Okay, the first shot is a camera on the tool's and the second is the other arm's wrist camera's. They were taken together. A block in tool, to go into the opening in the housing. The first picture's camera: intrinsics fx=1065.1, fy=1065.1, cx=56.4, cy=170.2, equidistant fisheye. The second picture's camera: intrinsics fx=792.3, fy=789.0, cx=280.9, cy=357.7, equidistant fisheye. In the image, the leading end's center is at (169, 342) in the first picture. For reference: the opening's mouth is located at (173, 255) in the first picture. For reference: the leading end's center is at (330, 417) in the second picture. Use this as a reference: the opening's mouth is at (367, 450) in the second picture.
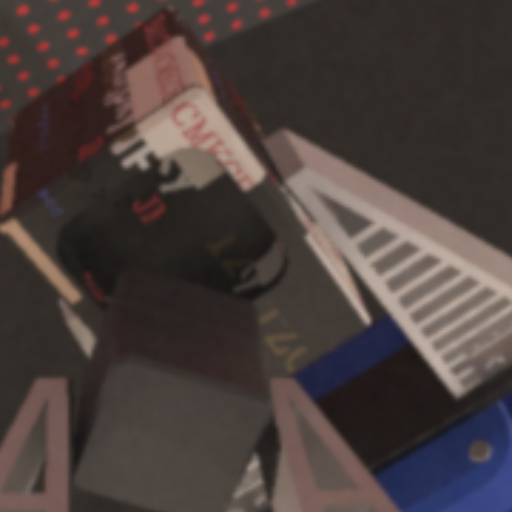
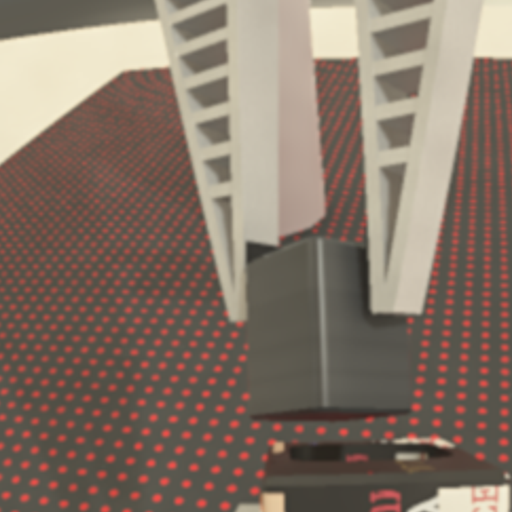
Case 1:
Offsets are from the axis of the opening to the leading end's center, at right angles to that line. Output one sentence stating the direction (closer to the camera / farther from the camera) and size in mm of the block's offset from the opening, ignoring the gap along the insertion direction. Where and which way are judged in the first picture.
The block is 10.5 mm farther from the camera.
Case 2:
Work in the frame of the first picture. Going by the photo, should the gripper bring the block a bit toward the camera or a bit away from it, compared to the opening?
A bit toward the camera, 10.5 mm.
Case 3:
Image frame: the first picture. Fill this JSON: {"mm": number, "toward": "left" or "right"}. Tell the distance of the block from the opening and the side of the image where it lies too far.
{"mm": 2.7, "toward": "left"}
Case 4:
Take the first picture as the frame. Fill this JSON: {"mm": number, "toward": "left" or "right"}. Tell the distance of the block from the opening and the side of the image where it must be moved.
{"mm": 2.7, "toward": "right"}
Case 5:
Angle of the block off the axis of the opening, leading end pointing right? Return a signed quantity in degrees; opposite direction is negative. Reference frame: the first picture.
4
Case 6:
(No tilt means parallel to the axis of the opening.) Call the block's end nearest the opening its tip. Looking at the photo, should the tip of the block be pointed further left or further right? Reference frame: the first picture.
It should be pointed further left.
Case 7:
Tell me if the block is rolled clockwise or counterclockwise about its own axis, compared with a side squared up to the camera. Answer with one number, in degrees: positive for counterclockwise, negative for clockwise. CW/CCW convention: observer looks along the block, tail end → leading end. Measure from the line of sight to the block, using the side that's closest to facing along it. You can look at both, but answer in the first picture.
-20
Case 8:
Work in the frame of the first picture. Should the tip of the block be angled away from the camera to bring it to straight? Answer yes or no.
no
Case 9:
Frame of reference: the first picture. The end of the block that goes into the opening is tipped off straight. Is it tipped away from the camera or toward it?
away
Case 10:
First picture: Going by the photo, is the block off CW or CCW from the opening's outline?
It's off 36° CCW.
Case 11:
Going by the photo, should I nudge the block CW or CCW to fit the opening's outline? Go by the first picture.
Nudge it 36° CW.
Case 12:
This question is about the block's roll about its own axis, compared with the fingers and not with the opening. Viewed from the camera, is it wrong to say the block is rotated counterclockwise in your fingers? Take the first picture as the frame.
Yes
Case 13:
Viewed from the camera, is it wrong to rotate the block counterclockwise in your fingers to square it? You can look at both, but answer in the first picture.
No
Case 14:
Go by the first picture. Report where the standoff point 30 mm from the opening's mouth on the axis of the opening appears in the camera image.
(195, 376)
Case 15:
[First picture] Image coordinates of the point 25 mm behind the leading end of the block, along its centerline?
(169, 437)
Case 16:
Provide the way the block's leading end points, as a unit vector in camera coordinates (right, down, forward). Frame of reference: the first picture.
[0.09, -0.32, 0.94]
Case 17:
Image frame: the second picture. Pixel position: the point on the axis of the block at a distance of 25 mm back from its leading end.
(324, 270)
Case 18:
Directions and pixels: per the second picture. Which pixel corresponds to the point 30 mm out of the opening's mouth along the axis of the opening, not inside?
(364, 281)
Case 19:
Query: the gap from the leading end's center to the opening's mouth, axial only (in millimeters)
6.7 mm
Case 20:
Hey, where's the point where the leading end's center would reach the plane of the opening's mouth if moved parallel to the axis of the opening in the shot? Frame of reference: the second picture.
(330, 457)
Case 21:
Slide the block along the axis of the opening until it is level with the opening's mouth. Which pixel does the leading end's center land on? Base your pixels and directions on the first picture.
(166, 318)
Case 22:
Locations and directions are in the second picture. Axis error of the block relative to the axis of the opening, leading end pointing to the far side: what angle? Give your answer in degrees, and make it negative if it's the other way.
-8
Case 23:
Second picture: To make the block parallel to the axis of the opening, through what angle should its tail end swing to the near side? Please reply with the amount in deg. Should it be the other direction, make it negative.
8
